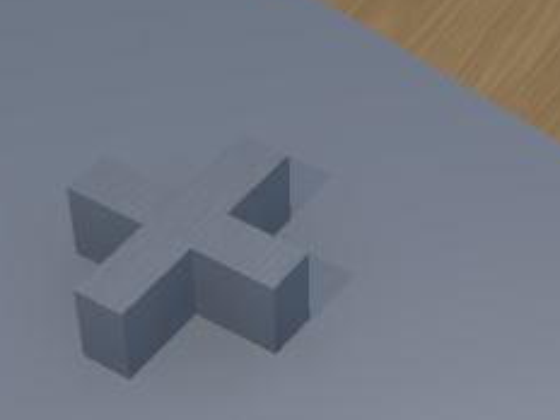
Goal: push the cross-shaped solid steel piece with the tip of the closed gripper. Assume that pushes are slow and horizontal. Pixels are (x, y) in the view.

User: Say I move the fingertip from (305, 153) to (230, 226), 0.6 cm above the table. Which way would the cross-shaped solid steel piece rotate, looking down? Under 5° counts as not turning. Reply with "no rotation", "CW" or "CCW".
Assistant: no rotation
